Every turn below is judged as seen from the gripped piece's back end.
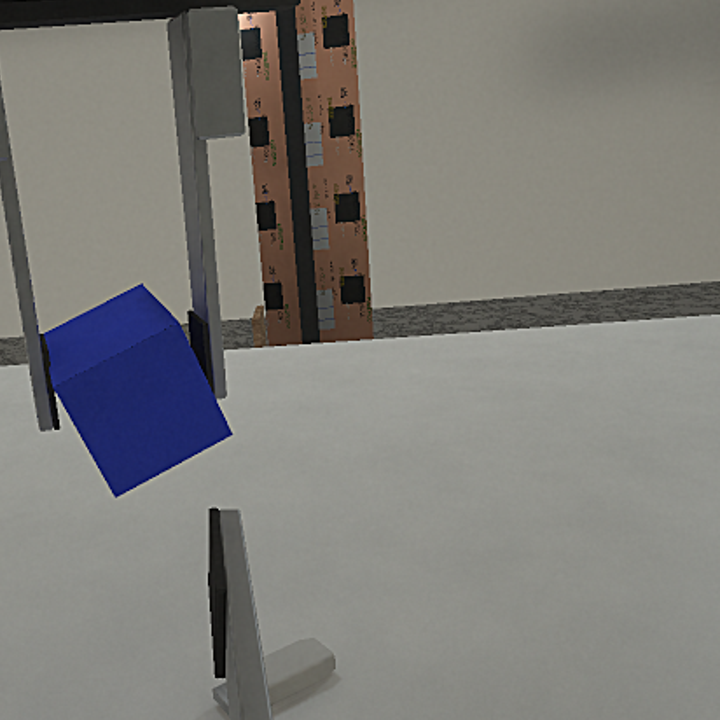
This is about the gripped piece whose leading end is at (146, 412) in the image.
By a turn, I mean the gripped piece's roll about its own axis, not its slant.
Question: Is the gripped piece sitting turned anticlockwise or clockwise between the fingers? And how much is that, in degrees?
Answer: 19° clockwise
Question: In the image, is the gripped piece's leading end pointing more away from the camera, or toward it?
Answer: toward
